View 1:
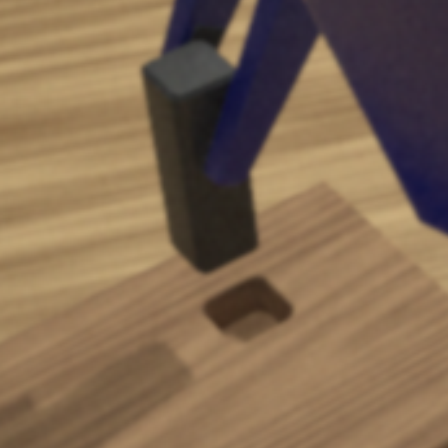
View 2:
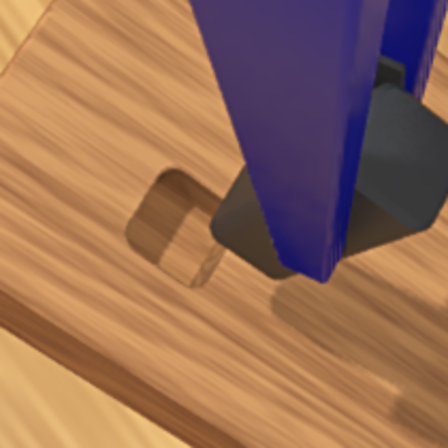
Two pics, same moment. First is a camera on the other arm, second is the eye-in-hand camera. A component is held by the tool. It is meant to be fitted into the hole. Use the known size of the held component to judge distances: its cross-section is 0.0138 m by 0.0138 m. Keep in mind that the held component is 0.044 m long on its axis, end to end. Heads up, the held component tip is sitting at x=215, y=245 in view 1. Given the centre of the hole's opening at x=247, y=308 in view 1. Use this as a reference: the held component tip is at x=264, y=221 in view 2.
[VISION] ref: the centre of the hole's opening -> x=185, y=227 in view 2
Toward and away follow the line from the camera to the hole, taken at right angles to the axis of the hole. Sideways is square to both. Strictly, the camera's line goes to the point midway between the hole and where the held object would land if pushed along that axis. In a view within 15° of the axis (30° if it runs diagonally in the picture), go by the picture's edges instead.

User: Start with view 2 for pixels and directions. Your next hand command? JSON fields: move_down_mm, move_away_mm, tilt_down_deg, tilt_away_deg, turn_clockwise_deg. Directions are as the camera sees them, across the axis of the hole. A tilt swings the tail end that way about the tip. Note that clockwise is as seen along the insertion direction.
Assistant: {"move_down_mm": -4.3, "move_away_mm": -2.8, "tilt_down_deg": 0, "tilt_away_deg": 0, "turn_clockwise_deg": 0}
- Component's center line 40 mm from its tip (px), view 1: x=191, y=83
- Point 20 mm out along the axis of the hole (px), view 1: x=238, y=237
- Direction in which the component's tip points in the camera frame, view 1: [-0.04, 0.77, 0.64]
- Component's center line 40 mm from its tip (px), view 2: x=394, y=161
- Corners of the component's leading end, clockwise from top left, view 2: x=250, y=163, x=316, y=211, x=277, y=279, x=209, y=232
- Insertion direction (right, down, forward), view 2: [-0.43, 0.14, 0.89]
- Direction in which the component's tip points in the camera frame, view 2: [-0.43, 0.14, 0.89]
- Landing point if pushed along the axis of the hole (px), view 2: x=213, y=244
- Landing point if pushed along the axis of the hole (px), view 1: x=226, y=320
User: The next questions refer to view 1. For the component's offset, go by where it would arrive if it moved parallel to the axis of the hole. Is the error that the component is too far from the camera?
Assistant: No
